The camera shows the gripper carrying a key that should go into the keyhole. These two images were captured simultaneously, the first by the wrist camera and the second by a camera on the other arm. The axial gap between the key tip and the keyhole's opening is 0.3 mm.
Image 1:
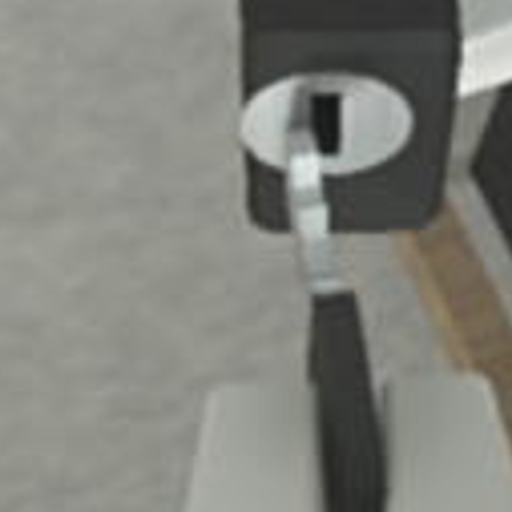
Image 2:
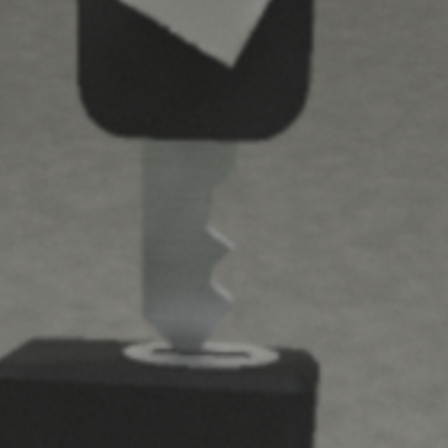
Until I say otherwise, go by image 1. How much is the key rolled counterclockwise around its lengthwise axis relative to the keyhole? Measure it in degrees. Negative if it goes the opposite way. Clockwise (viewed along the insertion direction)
-2
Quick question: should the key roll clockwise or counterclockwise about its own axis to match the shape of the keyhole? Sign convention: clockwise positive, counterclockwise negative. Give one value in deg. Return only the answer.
-2
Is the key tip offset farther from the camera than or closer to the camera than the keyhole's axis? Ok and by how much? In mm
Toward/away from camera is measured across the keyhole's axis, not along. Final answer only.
farther, 1.5 mm
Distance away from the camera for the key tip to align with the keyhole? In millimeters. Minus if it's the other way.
-1.5
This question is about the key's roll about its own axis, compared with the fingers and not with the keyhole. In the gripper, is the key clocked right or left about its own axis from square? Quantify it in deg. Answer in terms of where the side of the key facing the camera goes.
right, 4°
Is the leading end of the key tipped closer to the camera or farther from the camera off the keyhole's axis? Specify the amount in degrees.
0°
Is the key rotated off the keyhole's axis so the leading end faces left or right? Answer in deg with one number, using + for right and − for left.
-6
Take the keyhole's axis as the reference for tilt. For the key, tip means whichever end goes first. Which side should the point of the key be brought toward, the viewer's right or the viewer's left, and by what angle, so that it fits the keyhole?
The viewer's right, 6°
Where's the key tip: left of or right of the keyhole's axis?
left
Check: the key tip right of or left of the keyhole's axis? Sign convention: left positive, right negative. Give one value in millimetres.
2.6
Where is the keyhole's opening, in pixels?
(326, 125)
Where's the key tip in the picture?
(296, 139)
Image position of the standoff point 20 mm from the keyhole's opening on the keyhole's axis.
(333, 327)
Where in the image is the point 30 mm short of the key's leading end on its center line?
(345, 448)
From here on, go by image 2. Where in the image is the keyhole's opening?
(201, 353)
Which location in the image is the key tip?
(188, 346)
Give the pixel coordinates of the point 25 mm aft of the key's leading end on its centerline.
(193, 75)
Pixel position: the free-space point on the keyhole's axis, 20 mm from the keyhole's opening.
(209, 135)
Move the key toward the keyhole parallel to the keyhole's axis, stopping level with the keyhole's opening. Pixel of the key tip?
(188, 348)
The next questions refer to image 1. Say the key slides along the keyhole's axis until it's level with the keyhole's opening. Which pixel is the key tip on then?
(296, 136)
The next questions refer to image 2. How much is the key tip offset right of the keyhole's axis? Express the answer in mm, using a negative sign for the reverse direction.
-1.3
